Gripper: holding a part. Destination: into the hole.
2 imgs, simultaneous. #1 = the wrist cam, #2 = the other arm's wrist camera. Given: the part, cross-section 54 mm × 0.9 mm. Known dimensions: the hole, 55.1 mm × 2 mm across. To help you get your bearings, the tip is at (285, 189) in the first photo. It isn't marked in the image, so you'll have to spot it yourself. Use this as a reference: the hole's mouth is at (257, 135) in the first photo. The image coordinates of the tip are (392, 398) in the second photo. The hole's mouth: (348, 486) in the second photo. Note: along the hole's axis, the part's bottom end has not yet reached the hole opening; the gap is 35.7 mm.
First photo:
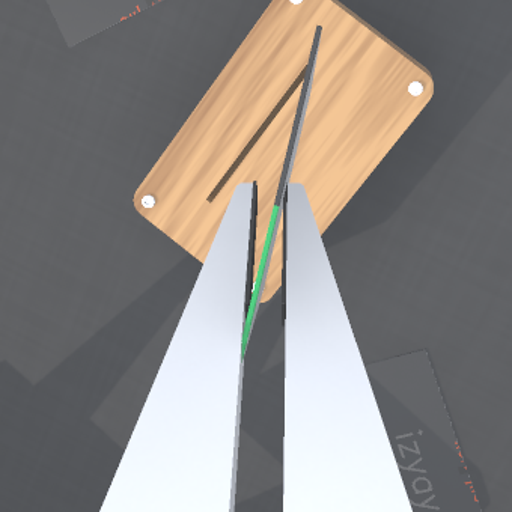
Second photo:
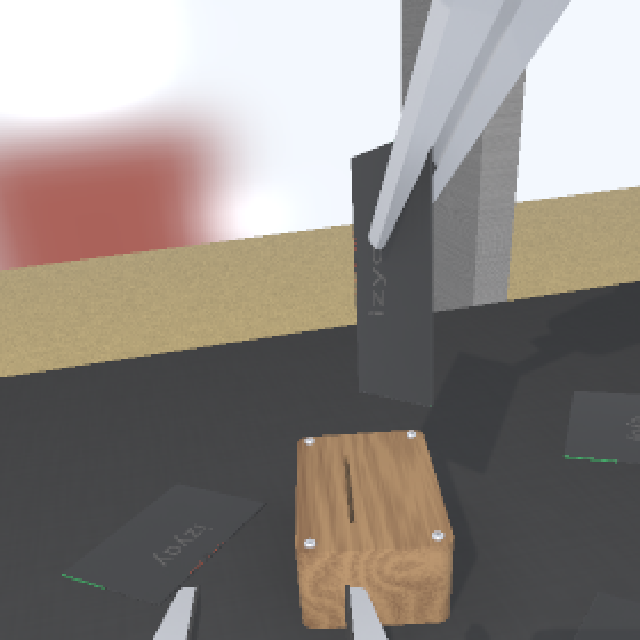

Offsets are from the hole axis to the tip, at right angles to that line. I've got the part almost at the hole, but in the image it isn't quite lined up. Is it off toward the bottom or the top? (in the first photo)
bottom
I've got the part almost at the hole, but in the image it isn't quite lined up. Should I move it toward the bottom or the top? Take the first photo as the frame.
top
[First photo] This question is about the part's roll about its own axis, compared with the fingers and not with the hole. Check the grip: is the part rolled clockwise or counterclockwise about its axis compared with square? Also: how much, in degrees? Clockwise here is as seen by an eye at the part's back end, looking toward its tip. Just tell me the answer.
clockwise, 13°
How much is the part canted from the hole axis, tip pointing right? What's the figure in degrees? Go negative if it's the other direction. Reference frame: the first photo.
-9
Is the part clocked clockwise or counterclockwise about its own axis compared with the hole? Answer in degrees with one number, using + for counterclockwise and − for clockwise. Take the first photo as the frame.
24
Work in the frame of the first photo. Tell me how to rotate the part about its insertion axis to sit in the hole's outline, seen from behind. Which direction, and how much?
Clockwise, 24 degrees
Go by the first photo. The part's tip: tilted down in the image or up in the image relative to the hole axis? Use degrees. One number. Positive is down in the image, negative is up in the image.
12
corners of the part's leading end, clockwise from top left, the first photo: (306, 96), (309, 97), (265, 282), (262, 281)
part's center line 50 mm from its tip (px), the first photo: (282, 191)
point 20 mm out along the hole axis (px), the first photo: (242, 145)
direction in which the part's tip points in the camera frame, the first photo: [0.00, 0.05, 1.00]
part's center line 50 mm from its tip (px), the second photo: (390, 256)
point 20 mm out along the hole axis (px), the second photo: (346, 441)
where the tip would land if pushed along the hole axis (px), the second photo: (393, 480)
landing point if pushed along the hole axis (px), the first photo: (306, 165)
